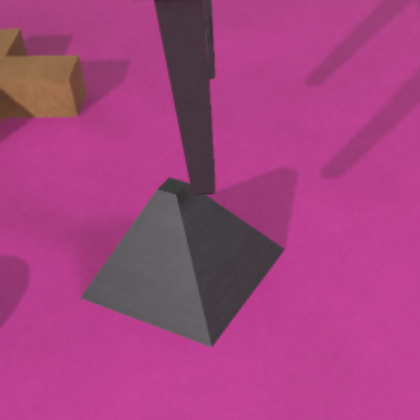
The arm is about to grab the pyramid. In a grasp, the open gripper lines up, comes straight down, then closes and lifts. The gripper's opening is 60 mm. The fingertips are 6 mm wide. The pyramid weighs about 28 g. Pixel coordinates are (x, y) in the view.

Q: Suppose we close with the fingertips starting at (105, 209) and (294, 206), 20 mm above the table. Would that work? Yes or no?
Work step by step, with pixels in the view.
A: Way in: clear.
The fingers overlap it by 13 mm from their tips.
They meet a corner or a slope.
That's too steep for friction to hold.
Answer: No
